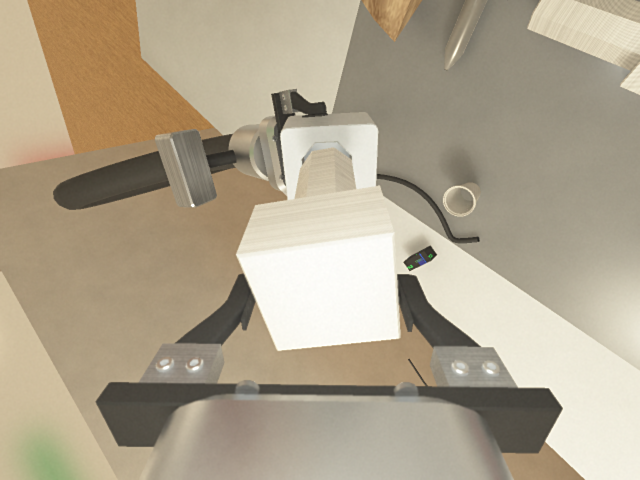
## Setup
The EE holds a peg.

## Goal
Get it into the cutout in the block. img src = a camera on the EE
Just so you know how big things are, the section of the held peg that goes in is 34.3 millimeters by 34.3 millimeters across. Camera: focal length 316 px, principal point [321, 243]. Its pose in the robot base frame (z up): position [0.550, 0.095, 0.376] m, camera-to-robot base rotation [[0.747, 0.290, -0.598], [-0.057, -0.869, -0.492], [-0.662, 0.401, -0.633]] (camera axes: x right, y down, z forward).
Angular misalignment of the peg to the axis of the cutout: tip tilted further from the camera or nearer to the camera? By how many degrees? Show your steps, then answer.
Tip at [327, 173]
50 mm back along its center line: [327, 210]
If it were straight, that would be at [329, 205]
The difference has a component of 5.5 px further from the camera
At about 1.69 px/mm, that's 5.5 / 1.69 = 3.3 mm
Its back end leans asin(3.3 / 50) = 4° that way, so its tip points nearer to the camera
So: Nearer, 4 degrees
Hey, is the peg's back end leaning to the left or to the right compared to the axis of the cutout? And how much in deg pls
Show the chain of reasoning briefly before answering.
Tip at [327, 173]
50 mm back along its center line: [327, 210]
If it were straight, that would be at [329, 205]
The difference has a component of 2.0 px to the left
At about 1.86 px/mm, that's 2.0 / 1.86 = 1.1 mm
Its back end leans asin(1.1 / 50) = 1° that way, so its tip points to the right
So: Left, 1 degree
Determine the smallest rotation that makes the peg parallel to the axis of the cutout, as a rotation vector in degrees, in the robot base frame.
[-3, 1, 3]
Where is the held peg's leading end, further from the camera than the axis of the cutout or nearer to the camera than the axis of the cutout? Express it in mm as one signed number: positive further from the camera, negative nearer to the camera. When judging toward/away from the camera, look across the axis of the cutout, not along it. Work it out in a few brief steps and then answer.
Tip at [327, 173], cutout at [327, 168]
Gap along the axis ≈ 18.3 mm
Pushed straight in, it lands at [327, 164]
Its miss has a component of 3.7 px nearer to the camera
Scale that way ≈ 1.36 px/mm
Offset = 3.7 / 1.36 = 2.7 mm
So: -2.7
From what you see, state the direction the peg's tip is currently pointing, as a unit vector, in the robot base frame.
[-0.64, 0.11, -0.76]
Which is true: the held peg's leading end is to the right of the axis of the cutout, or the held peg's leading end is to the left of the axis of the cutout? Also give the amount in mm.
0.0 mm
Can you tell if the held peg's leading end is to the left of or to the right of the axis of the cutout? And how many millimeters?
0.0 mm
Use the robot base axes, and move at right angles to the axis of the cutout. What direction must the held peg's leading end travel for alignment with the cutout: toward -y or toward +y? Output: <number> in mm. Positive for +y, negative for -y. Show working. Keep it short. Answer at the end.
Move to the right ≈ 0.0 mm, along [0.75, 0.00, -0.66]
Move further from the camera ≈ 2.7 mm, along [-0.03, -1.00, -0.03]
y: 0.0 × 0.0 + 2.7 × -1.0 = -2.7 mm
So: -2.7
